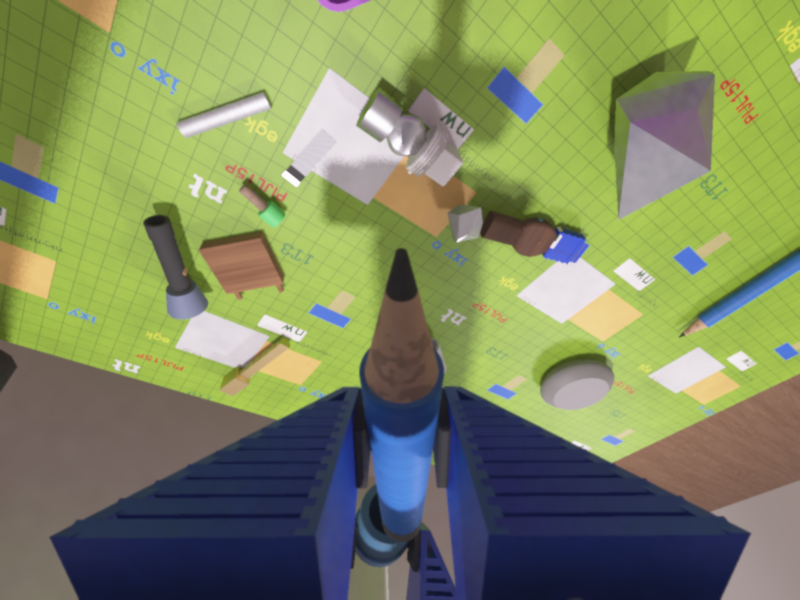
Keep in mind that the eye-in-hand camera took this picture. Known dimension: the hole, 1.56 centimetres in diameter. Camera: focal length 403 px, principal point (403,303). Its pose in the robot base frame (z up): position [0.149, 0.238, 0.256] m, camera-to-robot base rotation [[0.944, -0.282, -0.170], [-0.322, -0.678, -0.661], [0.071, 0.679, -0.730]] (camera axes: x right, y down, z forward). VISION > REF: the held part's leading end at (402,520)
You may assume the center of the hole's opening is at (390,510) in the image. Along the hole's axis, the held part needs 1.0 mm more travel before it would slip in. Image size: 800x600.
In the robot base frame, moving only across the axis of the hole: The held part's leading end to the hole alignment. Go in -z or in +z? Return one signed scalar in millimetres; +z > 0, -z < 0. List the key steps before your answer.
Move right ≈ -4.1 mm, along [0.89, -0.45, 0.05]
Move down in the image ≈ -3.2 mm, along [-0.10, -0.08, 0.99]
z: -4.1 × 0.05 + -3.2 × 0.99 = -3.4 mm
Answer: -3.4

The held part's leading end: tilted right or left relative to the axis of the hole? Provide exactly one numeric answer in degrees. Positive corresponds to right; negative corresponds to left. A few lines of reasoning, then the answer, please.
Leading end at (402,520)
50 mm back along its center line: (401,474)
If it were straight, that would be at (429,474)
The difference has a component of 26.8 px left
At about 3.79 px/mm, that's 26.8 / 3.79 = 7.1 mm
Its tail end leans asin(7.1 / 50) = 8° that way, so its leading end points right
Answer: +8

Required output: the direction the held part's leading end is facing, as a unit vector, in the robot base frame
[-0.32, -0.94, -0.11]

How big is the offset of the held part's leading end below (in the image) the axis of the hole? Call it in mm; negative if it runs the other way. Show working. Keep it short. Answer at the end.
Leading end at (402,520), hole at (390,510)
Gap along the axis ≈ 1.0 mm
Pushed straight in, it lands at (401,521)
Its miss has a component of 9.8 px down in the image
Scale that way ≈ 3.08 px/mm
Offset = 9.8 / 3.08 = 3.2 mm
Answer: +3.2

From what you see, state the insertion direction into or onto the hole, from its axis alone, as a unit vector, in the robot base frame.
[-0.45, -0.89, -0.12]
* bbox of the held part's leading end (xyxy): [385, 502, 418, 539]
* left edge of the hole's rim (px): (368,510)
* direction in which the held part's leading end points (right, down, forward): [0.00, 0.65, 0.76]
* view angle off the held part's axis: 12 deg
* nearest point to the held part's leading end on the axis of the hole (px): (390,510)
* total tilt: 8 deg
